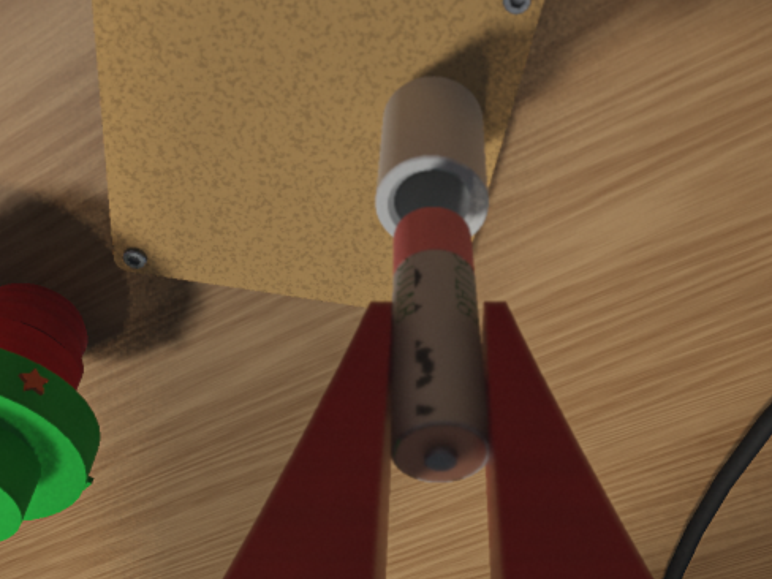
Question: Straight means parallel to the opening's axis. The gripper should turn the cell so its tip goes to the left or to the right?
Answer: So the tip goes to the right.
